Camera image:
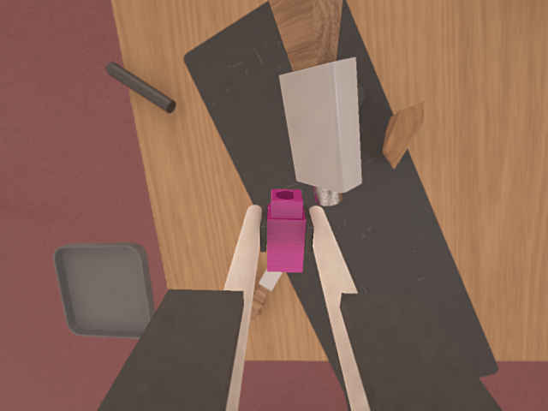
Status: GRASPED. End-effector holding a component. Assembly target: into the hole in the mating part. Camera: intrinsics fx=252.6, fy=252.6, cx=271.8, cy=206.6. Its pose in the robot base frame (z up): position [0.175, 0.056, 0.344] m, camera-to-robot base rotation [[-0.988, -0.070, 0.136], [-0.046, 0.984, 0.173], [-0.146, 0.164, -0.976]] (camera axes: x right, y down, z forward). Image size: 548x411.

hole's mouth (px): [286, 194]
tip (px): [328, 200]
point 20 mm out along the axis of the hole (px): [288, 146]
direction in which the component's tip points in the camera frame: [0.20, 0.88, 0.43]
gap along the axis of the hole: 7.1 mm
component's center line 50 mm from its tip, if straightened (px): [349, 13]
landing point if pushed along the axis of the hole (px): [326, 218]

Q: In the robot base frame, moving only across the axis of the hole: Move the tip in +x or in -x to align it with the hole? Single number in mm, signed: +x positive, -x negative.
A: +15.8

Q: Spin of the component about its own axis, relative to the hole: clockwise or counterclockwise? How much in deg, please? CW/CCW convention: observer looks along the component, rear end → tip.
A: counterclockwise, 36°

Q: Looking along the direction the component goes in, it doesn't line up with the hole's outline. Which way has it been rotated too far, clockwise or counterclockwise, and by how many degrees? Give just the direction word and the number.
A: counterclockwise 36

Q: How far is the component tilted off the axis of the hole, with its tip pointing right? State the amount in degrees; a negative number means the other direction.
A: +12

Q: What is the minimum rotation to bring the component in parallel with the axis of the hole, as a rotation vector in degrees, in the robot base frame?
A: [3, -3, -11]

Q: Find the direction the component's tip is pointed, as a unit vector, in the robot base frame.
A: [-0.20, 0.93, -0.31]

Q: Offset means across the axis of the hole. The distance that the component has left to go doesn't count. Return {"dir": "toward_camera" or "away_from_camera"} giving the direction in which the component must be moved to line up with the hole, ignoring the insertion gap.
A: {"dir": "away_from_camera"}

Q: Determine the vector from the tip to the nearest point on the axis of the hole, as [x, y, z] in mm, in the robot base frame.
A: [15.8, -5.2, -18.6]

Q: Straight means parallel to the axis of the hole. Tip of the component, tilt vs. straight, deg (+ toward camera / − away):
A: -3°

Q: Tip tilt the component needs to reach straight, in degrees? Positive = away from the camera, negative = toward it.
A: -3°
